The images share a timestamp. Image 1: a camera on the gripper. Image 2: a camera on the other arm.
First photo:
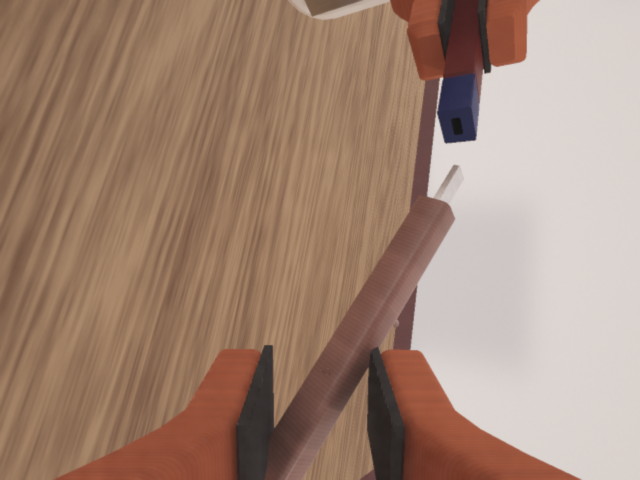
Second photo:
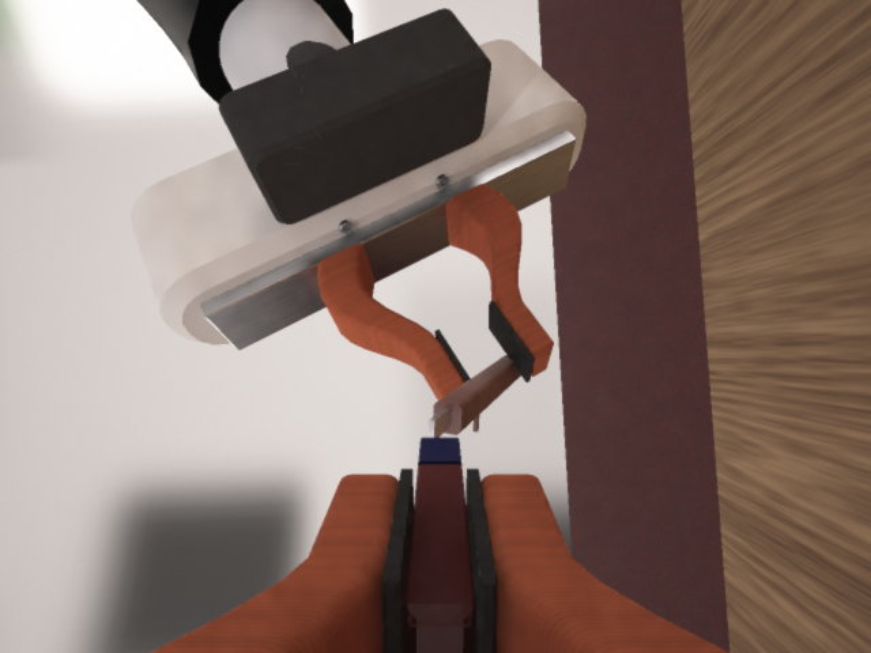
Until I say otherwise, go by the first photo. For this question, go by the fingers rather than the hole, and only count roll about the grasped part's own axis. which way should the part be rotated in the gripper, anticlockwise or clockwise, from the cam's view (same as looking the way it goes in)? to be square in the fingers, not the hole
clockwise

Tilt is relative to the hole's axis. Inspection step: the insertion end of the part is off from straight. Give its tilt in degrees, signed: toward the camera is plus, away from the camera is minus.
7°

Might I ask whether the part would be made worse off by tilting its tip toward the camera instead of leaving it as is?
Yes

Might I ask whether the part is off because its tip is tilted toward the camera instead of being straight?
Yes

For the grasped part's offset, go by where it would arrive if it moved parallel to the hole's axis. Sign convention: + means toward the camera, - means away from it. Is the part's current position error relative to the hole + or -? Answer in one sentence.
The error is +.

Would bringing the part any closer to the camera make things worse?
Yes

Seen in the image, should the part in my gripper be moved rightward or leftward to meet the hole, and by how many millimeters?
Leftward, 1.4 mm

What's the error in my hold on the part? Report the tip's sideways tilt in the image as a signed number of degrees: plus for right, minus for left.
21°

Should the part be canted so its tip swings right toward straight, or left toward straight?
Left

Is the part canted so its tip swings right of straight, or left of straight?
Right
